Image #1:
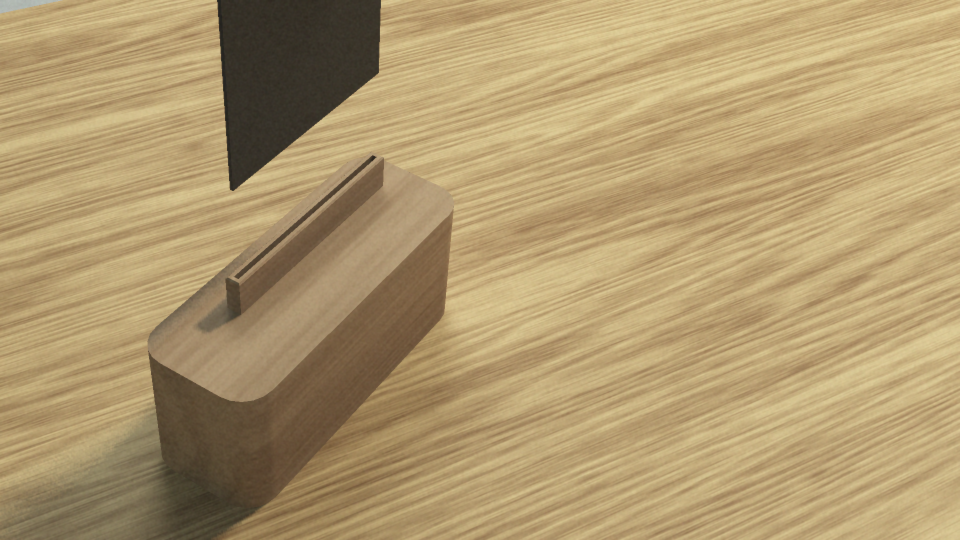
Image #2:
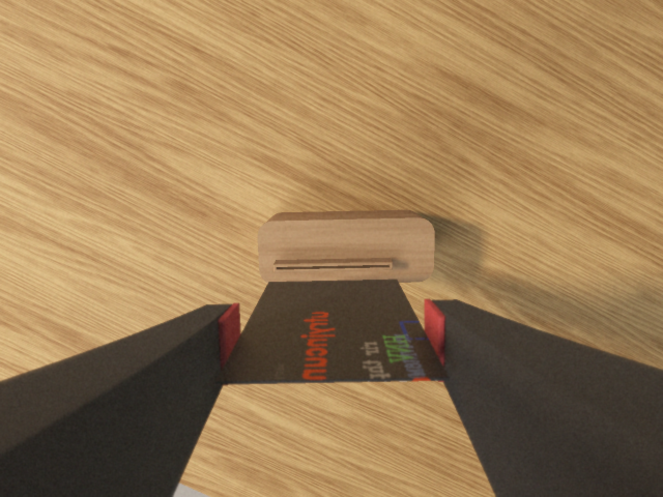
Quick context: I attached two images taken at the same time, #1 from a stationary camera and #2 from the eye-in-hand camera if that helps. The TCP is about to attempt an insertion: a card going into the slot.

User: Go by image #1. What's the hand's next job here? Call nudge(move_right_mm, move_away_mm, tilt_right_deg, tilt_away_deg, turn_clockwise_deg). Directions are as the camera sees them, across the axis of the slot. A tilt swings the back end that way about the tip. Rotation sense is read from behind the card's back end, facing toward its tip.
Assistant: nudge(0.0, -0.1, 0, 0, 0)
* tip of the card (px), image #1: (308, 128)
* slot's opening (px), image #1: (309, 213)
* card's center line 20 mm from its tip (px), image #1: (307, 54)
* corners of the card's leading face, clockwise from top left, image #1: (234, 186), (372, 75), (375, 76), (237, 188)
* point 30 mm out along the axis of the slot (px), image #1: (308, 111)
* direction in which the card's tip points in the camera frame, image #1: [-0.08, 0.72, 0.68]
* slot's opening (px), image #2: (333, 267)
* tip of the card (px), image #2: (332, 281)
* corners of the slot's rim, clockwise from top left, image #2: (278, 267), (388, 264), (388, 267), (278, 269)
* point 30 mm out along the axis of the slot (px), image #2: (332, 284)
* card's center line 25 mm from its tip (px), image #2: (332, 299)
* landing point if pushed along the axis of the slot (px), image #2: (332, 267)
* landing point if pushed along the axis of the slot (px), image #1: (309, 213)
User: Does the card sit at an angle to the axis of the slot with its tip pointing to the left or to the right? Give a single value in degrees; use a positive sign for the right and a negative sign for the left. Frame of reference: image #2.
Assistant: 0
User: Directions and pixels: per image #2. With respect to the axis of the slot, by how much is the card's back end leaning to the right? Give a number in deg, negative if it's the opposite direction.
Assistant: 0
